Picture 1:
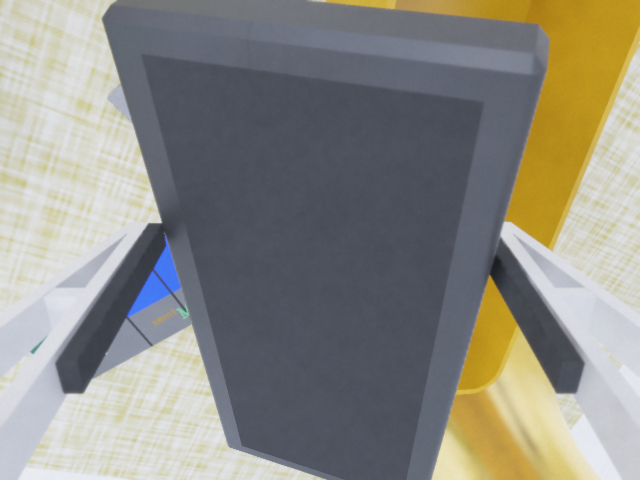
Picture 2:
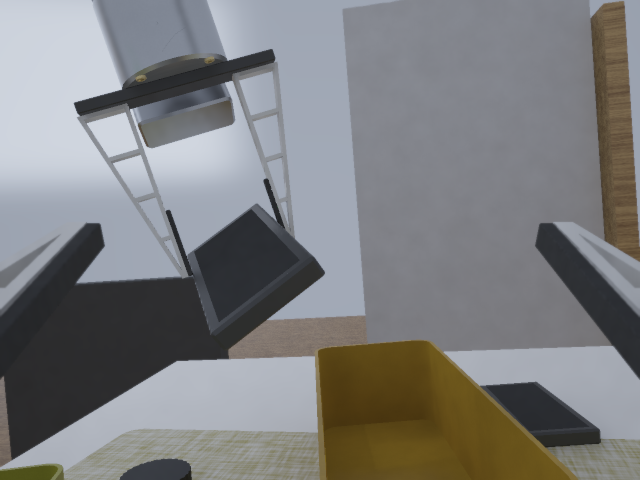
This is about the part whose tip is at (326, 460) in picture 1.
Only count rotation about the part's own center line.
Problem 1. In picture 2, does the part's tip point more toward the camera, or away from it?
toward

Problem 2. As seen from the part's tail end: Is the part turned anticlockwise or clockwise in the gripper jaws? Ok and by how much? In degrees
19° clockwise

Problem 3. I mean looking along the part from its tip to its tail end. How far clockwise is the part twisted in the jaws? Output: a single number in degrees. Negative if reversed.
-19

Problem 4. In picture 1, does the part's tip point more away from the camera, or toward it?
away
